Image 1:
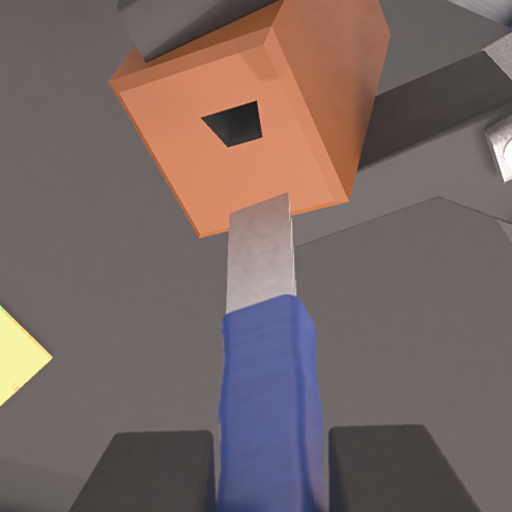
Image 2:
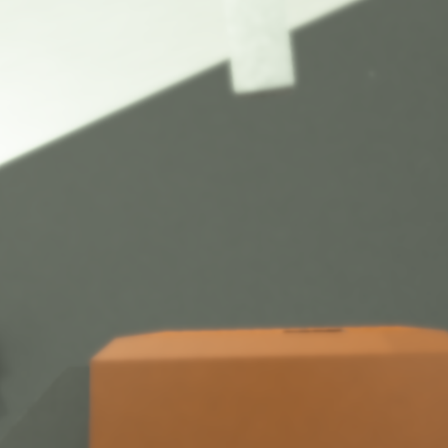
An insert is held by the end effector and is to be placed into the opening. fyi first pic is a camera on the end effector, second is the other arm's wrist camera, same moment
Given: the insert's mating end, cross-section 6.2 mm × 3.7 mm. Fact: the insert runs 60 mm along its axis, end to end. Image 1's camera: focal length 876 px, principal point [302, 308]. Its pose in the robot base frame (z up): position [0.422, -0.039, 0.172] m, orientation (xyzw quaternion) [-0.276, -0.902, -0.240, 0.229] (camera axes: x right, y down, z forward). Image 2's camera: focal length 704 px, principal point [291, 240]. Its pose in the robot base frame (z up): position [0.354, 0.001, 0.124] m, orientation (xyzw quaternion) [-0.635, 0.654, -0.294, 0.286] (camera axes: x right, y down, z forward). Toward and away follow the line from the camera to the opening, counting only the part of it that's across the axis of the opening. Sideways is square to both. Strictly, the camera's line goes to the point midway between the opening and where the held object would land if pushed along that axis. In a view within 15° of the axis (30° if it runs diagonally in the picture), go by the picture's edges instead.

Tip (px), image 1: [266, 216]
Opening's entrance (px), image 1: [236, 126]
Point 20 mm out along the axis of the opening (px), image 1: [187, 231]
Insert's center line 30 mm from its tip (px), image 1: [271, 458]
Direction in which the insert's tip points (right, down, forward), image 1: [-0.04, -0.67, 0.74]
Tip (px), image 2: [265, 93]
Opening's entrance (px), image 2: [314, 331]
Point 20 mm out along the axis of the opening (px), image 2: [307, 59]
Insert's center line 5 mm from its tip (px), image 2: [256, 15]
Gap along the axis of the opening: 15.6 mm
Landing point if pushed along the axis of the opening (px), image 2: [269, 334]
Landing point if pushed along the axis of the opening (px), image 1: [295, 135]
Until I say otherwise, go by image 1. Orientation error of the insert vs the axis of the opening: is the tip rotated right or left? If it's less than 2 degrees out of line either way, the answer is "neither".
Left
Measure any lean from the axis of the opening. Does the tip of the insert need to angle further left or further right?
Further right
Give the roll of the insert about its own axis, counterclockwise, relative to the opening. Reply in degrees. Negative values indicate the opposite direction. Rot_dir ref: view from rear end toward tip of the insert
-0.9
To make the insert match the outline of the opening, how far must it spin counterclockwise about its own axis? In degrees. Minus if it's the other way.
0.9
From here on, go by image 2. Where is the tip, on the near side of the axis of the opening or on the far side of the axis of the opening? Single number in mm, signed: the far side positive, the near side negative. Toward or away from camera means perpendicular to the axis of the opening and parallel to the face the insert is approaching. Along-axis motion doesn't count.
-6.0
